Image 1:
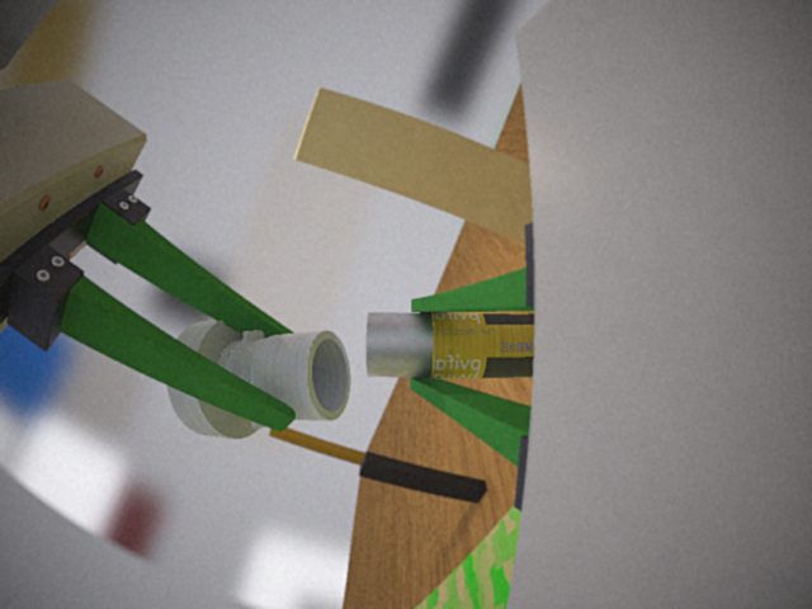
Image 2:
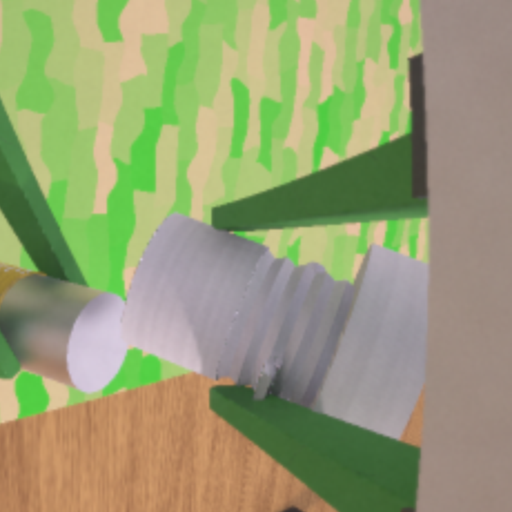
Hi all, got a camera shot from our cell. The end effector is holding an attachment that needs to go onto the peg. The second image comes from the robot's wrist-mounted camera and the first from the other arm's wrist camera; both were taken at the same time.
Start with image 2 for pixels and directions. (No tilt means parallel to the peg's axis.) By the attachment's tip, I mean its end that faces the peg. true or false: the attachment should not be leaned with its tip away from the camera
false

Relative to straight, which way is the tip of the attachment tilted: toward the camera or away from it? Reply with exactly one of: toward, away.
toward

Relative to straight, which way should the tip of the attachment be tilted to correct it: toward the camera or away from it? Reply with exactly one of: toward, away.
away

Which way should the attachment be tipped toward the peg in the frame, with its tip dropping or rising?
dropping

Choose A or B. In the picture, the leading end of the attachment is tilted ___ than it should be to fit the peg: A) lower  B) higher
B

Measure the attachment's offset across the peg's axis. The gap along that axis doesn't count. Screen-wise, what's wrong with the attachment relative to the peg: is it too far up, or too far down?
It's too far up on the screen.
